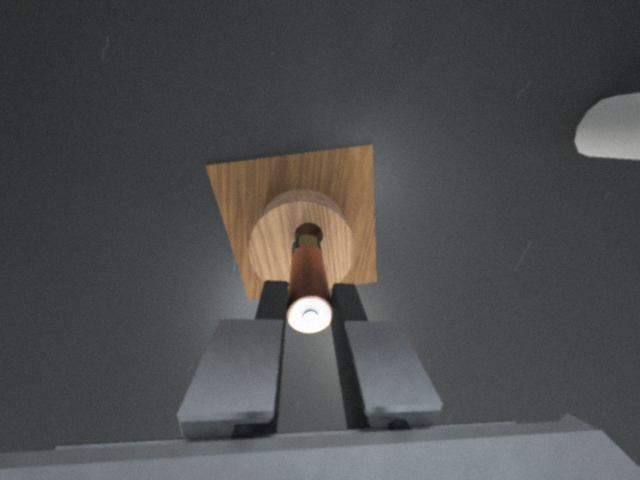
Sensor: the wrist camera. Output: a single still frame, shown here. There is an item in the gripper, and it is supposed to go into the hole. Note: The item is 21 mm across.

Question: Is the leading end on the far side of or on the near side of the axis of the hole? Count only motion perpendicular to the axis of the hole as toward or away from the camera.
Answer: far side
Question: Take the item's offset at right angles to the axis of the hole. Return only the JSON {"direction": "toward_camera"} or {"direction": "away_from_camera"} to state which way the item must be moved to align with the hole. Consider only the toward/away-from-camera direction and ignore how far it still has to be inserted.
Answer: {"direction": "toward_camera"}
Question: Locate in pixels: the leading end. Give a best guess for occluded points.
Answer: [306, 247]
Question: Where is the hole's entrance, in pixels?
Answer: [308, 236]
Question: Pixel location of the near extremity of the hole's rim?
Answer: [308, 222]
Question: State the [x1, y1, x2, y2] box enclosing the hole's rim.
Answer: [294, 222, 322, 248]
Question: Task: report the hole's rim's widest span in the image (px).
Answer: 29
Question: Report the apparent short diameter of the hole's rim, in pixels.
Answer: 26
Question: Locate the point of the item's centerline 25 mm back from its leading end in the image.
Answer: [307, 265]
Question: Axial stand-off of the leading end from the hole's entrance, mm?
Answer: 8.5 mm
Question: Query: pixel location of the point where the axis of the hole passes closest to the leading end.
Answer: [308, 240]
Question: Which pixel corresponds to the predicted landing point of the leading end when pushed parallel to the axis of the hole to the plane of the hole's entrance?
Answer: [306, 242]
